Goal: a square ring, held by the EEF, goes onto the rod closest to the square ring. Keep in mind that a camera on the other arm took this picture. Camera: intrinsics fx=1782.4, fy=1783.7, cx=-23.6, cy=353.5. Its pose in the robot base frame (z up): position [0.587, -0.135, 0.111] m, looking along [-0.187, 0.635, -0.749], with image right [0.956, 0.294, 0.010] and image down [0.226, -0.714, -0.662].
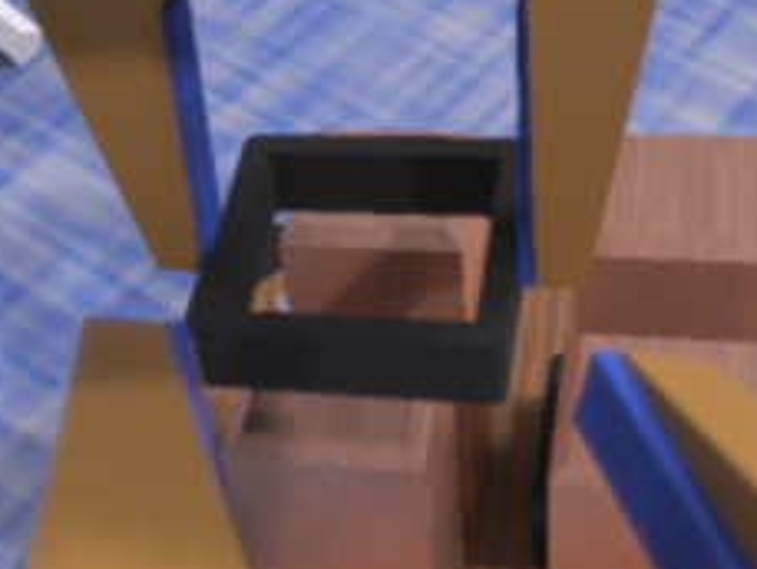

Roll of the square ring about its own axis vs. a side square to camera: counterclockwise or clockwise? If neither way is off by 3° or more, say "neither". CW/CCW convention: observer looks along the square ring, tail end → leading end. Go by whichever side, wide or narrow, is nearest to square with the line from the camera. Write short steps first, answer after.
Across its leading end, its midline runs from [227, 285] to [522, 298]
Square to the camera, that would run from [224, 306] to [522, 276]
So it's rolled about 12° clockwise
Final answer: Clockwise

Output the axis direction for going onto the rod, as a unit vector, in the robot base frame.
[0.24, 0.00, -0.97]

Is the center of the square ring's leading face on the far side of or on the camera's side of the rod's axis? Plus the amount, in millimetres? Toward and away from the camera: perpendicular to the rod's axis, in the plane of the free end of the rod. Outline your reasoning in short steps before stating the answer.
Leading end at [370, 291], rod at [335, 378]
Gap along the axis ≈ 6.5 mm
Pushed straight on, it lands at [375, 333]
Its miss has a component of 40.4 px away from the camera
Scale that way ≈ 6.41 px/mm
Offset = 40.4 / 6.41 = 6.3 mm
Final answer: Far side, 6.3 mm

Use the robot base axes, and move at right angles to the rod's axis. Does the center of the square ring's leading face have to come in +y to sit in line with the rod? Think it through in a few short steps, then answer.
Move right ≈ -4.8 mm, along [0.94, 0.23, 0.24]
Move away from the camera ≈ -6.3 mm, along [-0.23, 0.97, -0.06]
y: -4.8 × 0.23 + -6.3 × 0.97 = -7.2 mm
Final answer: No

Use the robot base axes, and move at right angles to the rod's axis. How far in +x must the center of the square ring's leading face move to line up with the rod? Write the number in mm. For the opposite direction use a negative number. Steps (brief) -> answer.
Move right ≈ -4.8 mm, along [0.94, 0.23, 0.24]
Move away from the camera ≈ -6.3 mm, along [-0.23, 0.97, -0.06]
x: -4.8 × 0.94 + -6.3 × -0.23 = -3.1 mm
Final answer: -3.1

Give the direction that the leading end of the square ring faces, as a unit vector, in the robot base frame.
[0.24, 0.00, -0.97]

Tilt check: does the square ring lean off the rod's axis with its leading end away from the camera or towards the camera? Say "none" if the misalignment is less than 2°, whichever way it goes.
none

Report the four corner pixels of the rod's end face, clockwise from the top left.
[271, 318], [427, 326], [405, 444], [240, 431]

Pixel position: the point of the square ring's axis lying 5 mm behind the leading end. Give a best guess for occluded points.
[367, 258]

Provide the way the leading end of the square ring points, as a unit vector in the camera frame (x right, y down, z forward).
[0.22, 0.70, 0.68]

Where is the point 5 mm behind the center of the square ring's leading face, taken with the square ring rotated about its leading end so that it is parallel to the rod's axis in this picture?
[367, 258]

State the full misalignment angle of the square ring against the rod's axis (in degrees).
0°
